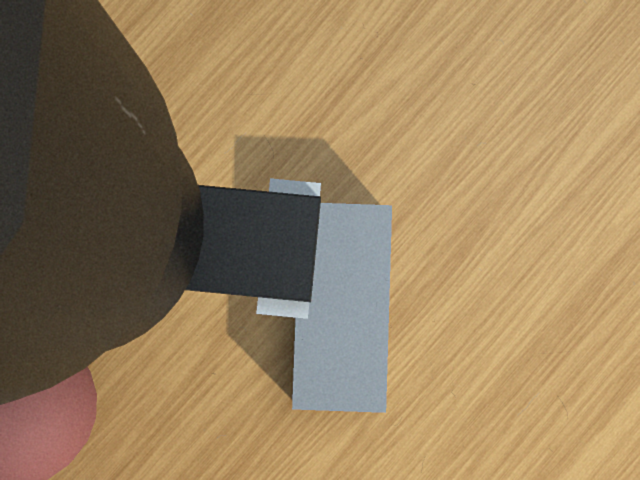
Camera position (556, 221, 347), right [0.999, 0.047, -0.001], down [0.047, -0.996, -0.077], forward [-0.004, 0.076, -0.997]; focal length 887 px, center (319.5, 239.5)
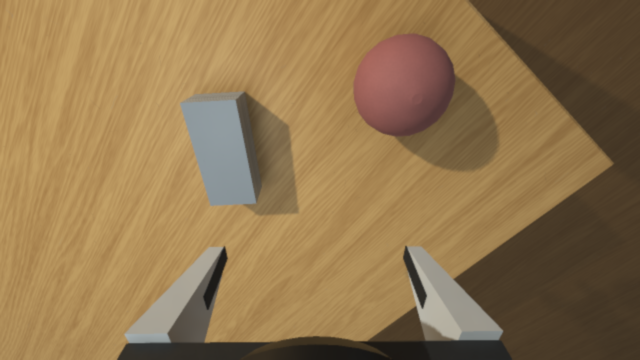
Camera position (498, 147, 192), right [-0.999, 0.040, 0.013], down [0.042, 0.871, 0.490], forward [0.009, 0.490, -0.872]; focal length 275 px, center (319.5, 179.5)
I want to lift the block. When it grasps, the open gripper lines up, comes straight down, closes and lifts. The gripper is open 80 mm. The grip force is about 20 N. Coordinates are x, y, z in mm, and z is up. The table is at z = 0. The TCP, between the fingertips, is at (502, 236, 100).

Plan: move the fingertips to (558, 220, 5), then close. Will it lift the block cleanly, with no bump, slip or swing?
Yes

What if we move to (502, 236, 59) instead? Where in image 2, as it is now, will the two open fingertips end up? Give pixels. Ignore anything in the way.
(246, 201) and (384, 201)

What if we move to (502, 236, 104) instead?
(224, 259) and (406, 258)

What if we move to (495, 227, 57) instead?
(257, 186) and (397, 186)

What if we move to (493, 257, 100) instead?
(254, 283) and (418, 282)

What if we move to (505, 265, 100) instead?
(232, 295) and (391, 294)

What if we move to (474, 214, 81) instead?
(287, 185) and (456, 185)

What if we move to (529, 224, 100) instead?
(158, 233) and (344, 232)
